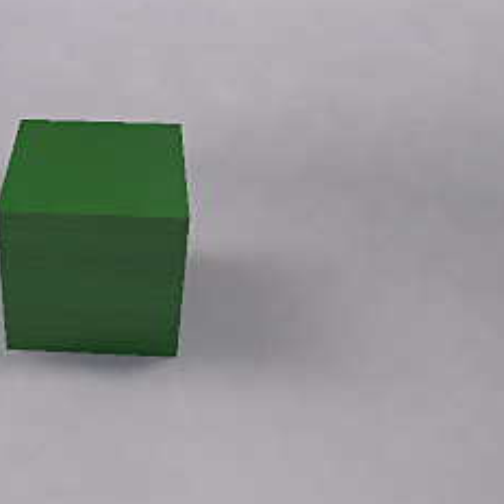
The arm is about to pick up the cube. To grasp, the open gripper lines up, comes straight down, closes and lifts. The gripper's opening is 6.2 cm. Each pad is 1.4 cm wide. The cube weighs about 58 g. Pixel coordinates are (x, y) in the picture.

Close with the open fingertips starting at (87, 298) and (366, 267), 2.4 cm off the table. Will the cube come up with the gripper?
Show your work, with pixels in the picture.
Way in: clear.
The fingers overlap it by 1.6 cm from their tips.
They only catch its edge, so the first finger pushes it aside.
Answer: No
